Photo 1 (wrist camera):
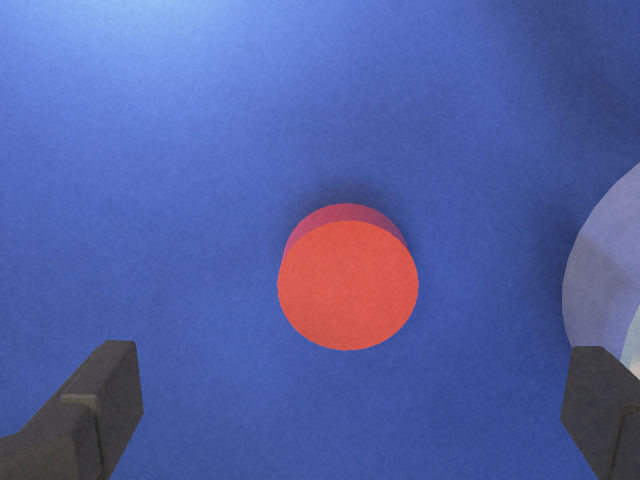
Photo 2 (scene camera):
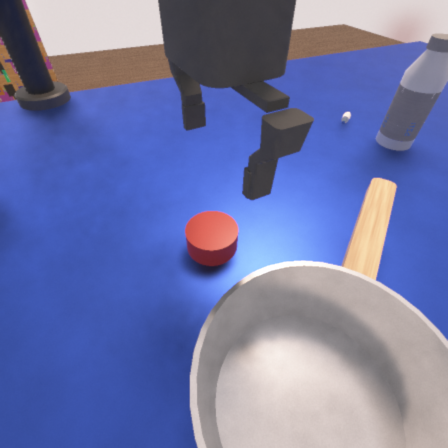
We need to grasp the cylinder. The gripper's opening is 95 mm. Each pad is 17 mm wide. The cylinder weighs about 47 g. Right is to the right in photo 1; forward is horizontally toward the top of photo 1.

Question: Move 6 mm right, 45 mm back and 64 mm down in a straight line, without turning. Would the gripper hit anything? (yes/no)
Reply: no
